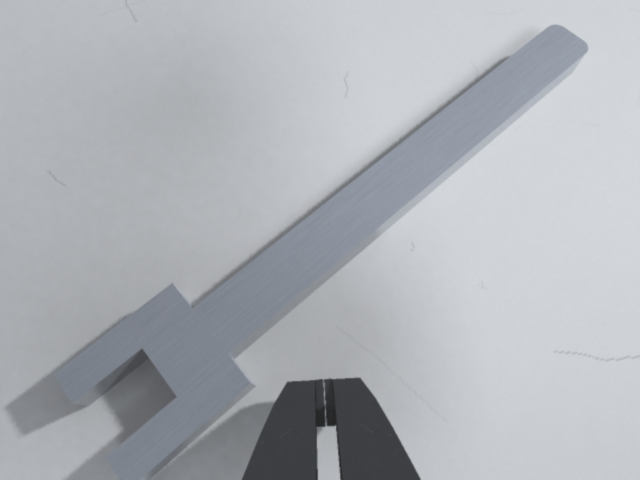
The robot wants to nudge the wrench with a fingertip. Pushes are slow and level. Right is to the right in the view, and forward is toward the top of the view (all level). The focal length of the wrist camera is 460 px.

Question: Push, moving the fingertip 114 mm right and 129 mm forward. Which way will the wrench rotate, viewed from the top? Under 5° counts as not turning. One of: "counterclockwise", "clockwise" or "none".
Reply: none
